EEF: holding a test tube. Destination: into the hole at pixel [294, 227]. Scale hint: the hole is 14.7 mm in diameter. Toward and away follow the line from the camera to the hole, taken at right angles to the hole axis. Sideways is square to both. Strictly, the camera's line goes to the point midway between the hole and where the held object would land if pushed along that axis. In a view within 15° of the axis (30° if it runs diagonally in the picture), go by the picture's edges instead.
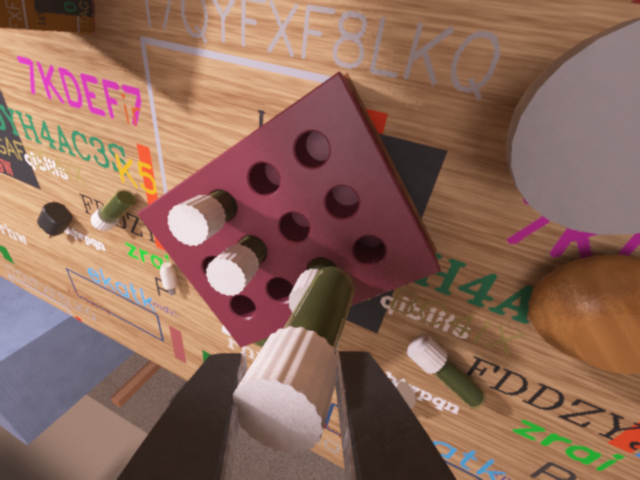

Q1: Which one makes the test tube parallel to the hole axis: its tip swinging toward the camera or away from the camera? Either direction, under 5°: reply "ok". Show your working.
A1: If it were straight, the test tube would be seen about 32° from end-on
It's seen about 31° from end-on
Its rear end leans 32 - 31 = 1° toward the camera, so its tip points away from the camera
Final answer: ok
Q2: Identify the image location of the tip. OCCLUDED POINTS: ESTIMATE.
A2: (334, 284)
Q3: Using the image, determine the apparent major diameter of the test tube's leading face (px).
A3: 38 px
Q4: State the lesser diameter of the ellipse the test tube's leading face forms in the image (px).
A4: 33 px
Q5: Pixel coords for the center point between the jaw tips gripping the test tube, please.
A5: (290, 358)
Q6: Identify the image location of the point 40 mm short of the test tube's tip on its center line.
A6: (293, 377)
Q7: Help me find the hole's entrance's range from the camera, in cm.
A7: 14.2 cm
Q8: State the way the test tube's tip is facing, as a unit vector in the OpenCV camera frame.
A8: [0.25, -0.34, 0.91]
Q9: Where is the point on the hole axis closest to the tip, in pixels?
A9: (259, 272)
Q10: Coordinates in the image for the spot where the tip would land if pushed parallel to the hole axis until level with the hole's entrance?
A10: (348, 235)
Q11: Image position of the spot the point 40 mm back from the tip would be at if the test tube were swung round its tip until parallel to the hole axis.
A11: (305, 385)
